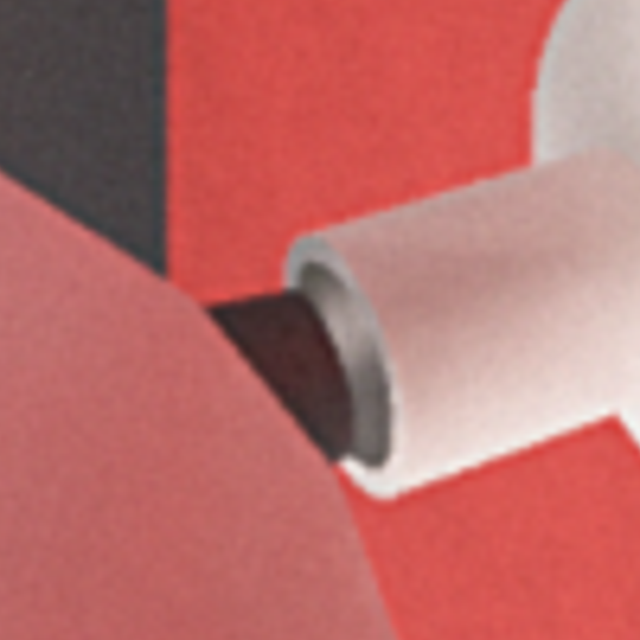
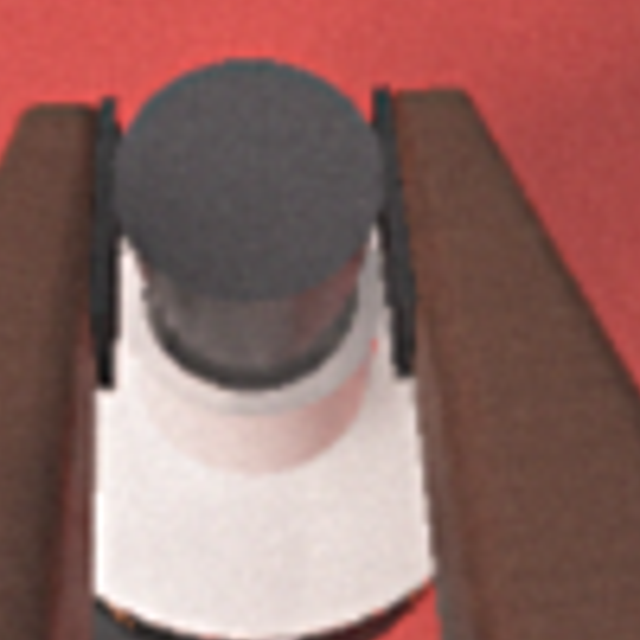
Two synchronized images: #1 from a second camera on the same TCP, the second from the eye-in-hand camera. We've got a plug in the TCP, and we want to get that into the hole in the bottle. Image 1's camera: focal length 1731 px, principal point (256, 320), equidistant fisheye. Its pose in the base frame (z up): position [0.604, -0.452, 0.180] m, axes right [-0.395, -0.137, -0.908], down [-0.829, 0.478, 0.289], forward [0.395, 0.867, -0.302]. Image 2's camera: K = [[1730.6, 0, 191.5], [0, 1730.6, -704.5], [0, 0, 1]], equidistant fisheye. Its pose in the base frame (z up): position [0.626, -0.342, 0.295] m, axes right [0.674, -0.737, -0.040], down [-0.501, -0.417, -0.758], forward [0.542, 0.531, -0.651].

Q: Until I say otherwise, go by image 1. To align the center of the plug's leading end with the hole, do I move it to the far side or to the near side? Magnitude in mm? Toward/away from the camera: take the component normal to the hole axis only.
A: 0.2 mm to the far side
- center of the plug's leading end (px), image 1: (315, 374)
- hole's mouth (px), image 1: (342, 366)
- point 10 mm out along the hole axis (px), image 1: (247, 398)
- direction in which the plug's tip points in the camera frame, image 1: [0.91, -0.29, 0.30]
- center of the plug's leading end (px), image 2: (251, 286)
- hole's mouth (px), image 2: (250, 293)
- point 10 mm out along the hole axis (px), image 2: (249, 264)
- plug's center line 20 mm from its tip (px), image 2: (249, 222)
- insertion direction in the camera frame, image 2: [0.04, 0.76, 0.65]
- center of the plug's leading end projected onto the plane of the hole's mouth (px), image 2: (251, 294)
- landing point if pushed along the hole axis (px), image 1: (342, 365)
